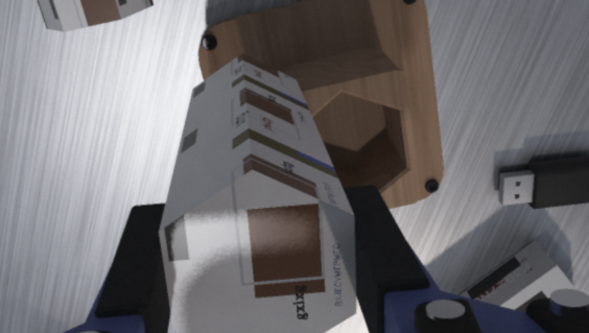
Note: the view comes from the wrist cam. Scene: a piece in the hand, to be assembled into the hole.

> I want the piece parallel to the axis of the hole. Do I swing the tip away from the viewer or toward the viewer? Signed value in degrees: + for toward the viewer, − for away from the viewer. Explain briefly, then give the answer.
Tip at (247, 113)
50 mm back along its center line: (251, 163)
If it were straight, that would be at (254, 175)
The difference has a component of 11.3 px toward the viewer
At about 3.96 px/mm, that's 11.3 / 3.96 = 2.9 mm
Its rear end leans asin(2.9 / 50) = 3° that way, so its tip points away from the viewer
=> 3
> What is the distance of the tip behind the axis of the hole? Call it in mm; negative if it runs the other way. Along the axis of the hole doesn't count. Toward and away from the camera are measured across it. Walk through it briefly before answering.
Tip at (247, 113), hole at (351, 152)
Gap along the axis ≈ 7.9 mm
Pushed straight in, it lands at (246, 106)
Its miss has a component of 76.4 px toward the viewer
Scale that way ≈ 3.02 px/mm
Offset = 76.4 / 3.02 = 25.3 mm
=> -25.3
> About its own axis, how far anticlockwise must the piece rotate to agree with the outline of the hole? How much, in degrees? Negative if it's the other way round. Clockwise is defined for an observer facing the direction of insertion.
8
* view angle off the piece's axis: 14 degrees
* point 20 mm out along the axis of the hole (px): (362, 174)
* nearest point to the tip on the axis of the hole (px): (355, 160)
